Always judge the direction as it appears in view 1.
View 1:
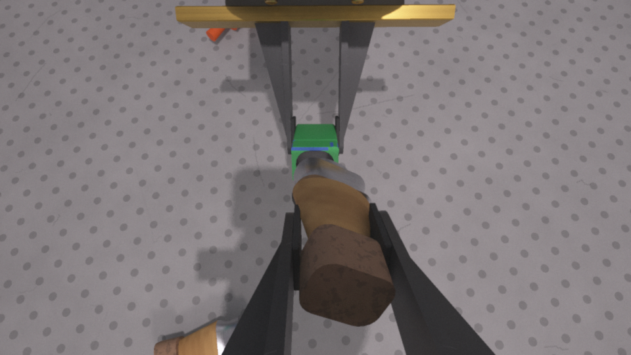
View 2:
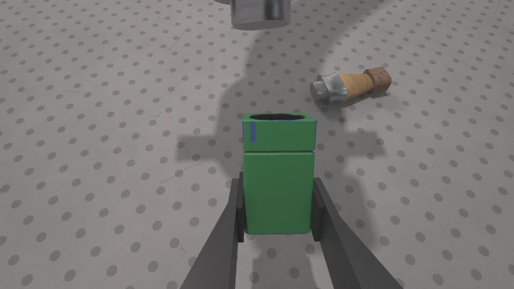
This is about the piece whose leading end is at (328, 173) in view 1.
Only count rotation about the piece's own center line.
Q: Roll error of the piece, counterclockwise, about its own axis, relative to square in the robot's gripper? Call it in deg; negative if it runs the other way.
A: -25
